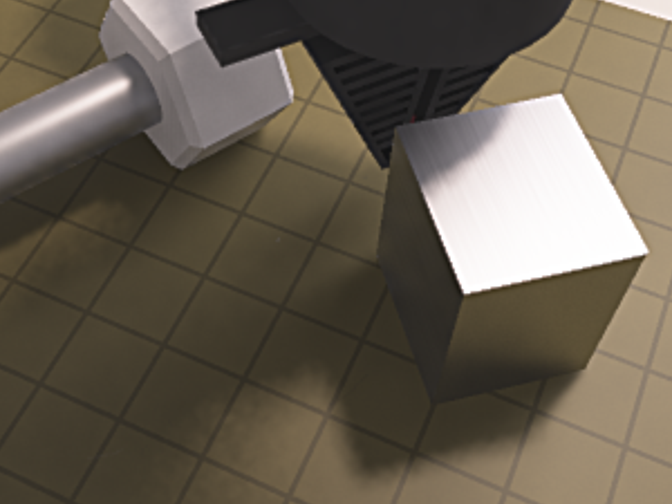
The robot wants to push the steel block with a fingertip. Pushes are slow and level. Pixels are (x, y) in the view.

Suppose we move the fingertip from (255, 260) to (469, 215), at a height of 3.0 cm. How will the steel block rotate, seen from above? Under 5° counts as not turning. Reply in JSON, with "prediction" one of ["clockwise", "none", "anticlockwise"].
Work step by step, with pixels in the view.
In the view, it goes mostly right.
The center of mass is at (494, 253).
The push's line passes above the center of mass.
Pushing right, above the center of mass, turns it clockwise.
Answer: {"prediction": "clockwise"}
